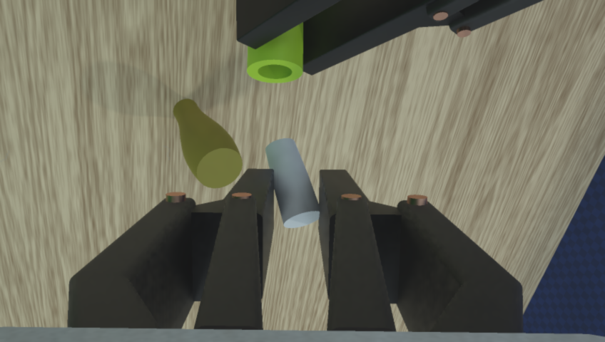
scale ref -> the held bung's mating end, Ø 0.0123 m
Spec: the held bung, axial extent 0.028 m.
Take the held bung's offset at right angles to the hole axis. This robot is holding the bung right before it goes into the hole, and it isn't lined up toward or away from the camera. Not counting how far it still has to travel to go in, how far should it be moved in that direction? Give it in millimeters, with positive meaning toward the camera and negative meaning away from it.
-5.3 mm
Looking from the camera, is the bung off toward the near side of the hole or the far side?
Near side
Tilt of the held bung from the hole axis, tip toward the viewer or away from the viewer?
away
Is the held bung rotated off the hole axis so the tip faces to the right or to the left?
left
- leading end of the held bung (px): (280, 146)
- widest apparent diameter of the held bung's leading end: 30 px
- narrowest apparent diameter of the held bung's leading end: 13 px
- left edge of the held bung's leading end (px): (265, 149)
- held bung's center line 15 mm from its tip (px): (292, 185)
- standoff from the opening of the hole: 29.7 mm
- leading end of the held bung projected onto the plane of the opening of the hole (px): (281, 65)
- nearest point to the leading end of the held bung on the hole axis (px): (273, 150)
